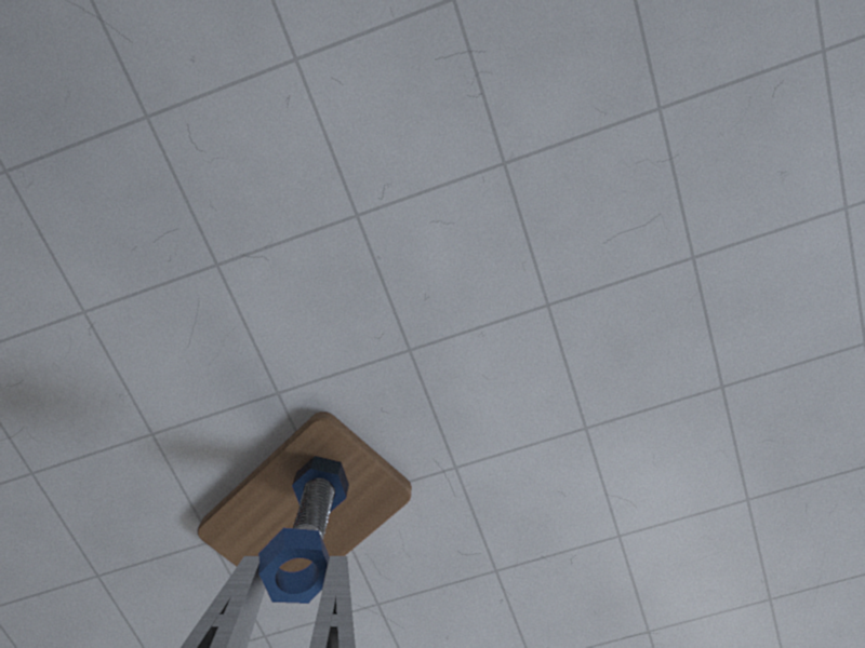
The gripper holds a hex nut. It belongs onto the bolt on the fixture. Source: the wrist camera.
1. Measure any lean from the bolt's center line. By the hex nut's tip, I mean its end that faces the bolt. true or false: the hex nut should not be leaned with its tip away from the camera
true
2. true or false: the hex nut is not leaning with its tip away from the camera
false
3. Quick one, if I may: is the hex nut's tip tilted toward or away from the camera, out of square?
Away
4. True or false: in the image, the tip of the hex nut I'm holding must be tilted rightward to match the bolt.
True
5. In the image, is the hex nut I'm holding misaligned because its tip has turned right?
No
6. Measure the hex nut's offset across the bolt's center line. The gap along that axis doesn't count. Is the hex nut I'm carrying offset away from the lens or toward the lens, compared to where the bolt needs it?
It's offset toward the lens.
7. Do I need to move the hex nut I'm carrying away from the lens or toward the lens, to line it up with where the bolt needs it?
I need to move it away from the lens.
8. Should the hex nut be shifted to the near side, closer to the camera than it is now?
No
